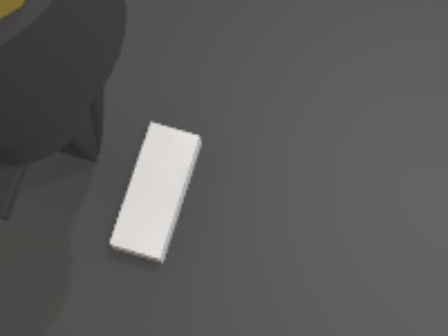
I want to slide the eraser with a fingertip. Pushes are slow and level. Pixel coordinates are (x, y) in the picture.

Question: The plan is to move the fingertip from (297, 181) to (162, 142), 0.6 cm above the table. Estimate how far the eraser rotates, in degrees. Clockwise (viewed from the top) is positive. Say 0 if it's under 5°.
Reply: -32
